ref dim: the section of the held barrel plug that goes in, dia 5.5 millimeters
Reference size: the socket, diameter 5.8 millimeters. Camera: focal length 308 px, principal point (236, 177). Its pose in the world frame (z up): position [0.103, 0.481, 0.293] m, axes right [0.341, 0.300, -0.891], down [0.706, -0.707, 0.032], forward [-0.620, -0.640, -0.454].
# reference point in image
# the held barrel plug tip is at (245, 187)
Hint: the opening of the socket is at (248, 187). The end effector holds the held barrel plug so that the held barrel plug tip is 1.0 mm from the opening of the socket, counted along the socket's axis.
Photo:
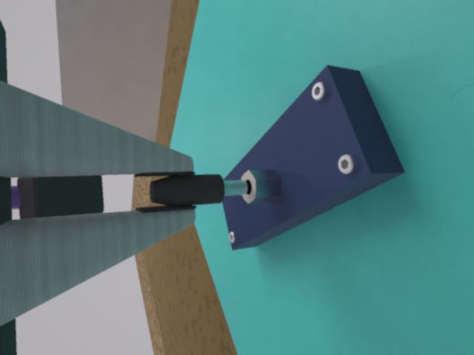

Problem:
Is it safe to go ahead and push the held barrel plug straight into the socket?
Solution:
Yes. It's lined up and straight, so slide it straight in.
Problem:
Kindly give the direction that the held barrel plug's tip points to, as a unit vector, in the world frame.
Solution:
[0.00, 0.00, -1.00]
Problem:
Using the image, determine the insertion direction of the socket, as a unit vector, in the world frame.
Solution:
[0.00, 0.00, -1.00]
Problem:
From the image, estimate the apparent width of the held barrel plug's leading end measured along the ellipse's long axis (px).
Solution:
10
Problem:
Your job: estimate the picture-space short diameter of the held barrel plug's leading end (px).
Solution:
5
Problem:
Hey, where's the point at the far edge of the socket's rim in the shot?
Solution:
(244, 187)
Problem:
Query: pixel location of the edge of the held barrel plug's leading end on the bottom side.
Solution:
(245, 192)
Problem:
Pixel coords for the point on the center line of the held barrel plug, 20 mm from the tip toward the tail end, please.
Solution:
(194, 189)
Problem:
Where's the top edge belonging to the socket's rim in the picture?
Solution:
(247, 179)
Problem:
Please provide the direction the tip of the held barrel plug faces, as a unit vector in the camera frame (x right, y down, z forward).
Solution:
[0.89, -0.03, 0.46]
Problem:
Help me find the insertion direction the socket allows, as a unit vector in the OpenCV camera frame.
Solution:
[0.89, -0.03, 0.45]
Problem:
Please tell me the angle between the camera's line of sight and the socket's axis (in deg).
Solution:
61
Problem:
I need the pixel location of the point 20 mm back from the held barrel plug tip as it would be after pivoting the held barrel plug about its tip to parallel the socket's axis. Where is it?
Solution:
(194, 190)
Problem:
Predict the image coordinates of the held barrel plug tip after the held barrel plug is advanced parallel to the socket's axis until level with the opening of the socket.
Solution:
(248, 187)
